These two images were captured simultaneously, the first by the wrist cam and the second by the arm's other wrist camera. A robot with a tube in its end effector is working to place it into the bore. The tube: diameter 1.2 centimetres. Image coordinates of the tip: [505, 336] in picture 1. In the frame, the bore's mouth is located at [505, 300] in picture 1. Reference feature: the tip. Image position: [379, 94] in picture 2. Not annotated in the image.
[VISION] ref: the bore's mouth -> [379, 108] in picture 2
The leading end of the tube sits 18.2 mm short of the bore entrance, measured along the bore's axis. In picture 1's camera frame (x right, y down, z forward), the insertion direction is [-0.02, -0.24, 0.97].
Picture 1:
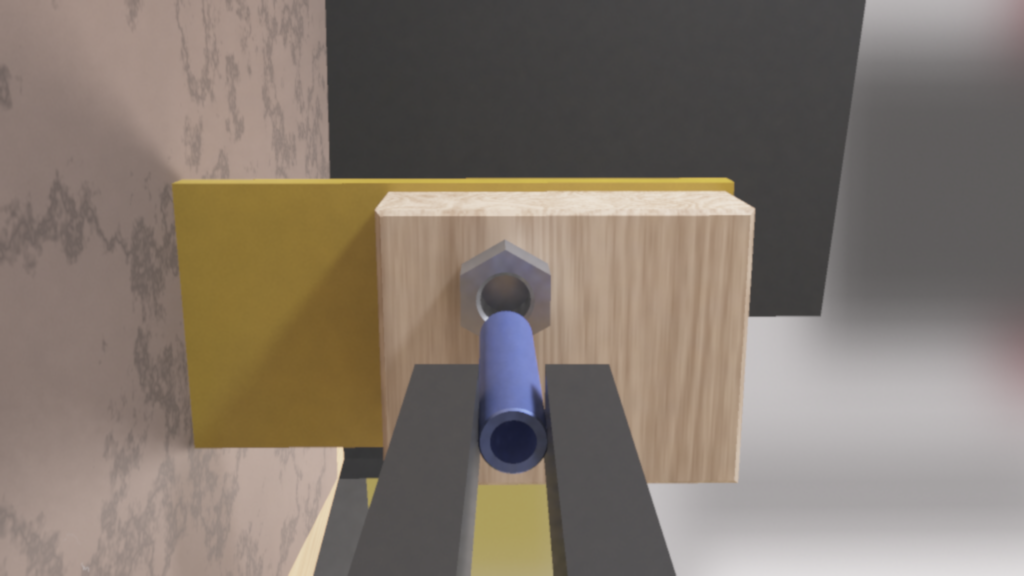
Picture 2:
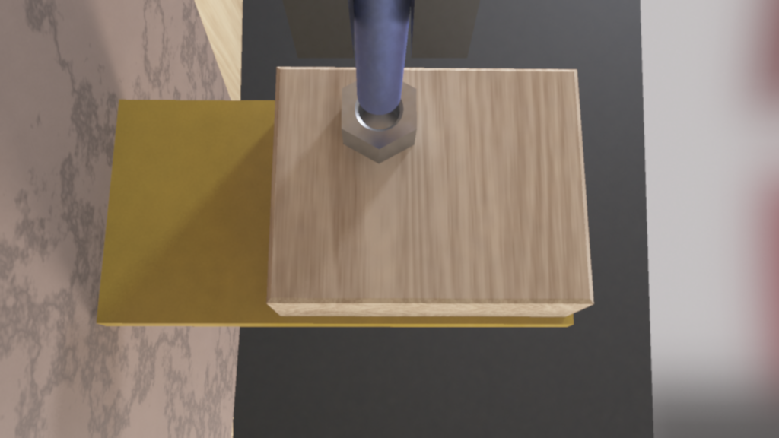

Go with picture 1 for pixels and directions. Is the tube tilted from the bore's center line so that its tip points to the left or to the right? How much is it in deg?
0°

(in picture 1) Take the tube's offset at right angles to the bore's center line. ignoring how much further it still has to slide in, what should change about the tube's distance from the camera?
make it closer

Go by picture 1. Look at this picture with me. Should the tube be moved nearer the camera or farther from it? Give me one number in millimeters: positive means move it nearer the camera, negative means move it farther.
+3.6 mm

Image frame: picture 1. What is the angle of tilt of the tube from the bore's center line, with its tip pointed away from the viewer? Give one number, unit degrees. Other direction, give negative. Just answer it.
-1

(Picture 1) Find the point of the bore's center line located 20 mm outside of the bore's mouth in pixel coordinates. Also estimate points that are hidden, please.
[506, 323]

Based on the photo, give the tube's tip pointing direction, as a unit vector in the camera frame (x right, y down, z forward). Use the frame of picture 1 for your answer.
[-0.03, -0.25, 0.97]

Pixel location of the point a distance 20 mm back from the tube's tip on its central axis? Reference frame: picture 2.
[380, 61]

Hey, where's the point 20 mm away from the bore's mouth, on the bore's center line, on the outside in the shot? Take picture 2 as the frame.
[379, 78]

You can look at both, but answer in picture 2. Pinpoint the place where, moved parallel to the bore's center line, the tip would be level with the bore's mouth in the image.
[378, 119]

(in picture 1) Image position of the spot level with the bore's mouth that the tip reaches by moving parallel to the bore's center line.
[505, 315]
